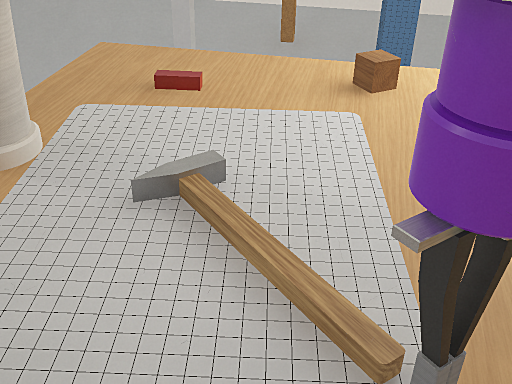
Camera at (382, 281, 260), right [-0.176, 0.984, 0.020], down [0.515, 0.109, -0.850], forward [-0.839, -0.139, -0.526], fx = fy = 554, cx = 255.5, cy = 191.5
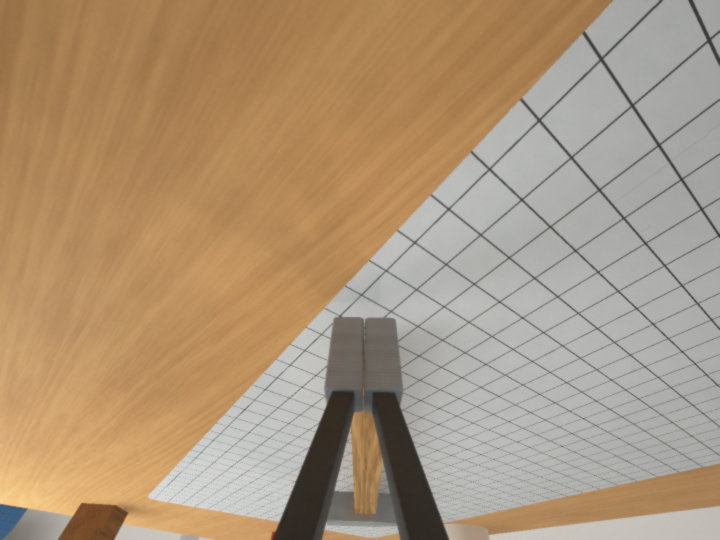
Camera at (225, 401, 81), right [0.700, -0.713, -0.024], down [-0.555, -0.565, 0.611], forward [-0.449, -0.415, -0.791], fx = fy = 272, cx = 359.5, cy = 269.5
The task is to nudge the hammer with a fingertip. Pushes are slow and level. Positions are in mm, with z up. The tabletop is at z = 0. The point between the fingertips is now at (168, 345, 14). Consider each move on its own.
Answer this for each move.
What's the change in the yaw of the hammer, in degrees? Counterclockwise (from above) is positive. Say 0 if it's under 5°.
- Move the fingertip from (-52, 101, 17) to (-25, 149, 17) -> 0
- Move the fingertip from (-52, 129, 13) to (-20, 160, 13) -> 0
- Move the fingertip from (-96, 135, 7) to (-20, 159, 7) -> 0
